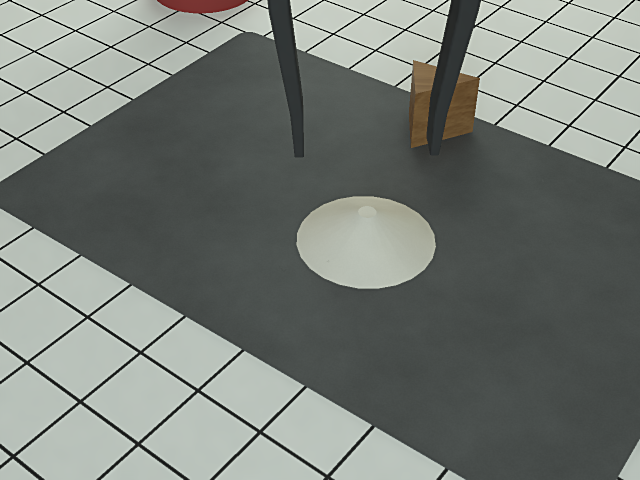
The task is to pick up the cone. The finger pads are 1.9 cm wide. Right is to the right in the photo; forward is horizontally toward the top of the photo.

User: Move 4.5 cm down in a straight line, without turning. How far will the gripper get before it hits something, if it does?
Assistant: All the way
